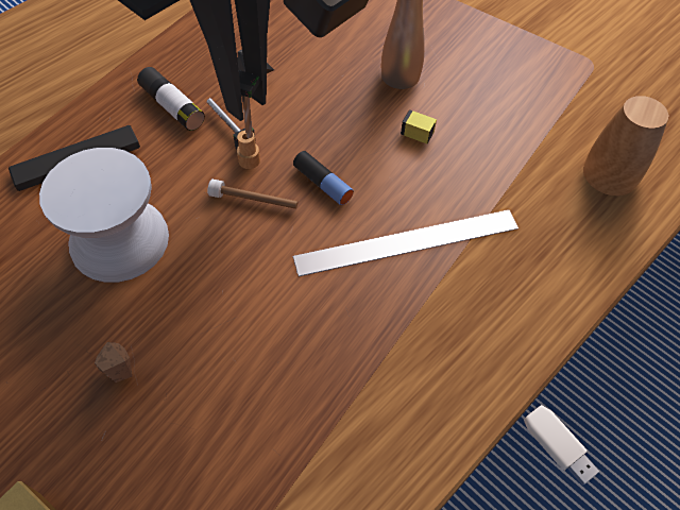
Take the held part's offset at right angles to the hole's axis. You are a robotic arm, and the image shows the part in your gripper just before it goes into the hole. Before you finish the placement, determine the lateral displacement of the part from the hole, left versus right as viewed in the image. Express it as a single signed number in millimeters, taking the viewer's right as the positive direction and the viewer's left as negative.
+2.5 mm
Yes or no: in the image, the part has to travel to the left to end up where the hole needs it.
Yes
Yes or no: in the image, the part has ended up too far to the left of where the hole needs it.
No
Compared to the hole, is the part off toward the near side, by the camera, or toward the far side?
Toward the near side, 3.4 mm.
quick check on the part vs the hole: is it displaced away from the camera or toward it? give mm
toward the camera, 3.4 mm
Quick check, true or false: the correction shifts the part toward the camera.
False
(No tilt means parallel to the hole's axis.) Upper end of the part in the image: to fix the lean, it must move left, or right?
left
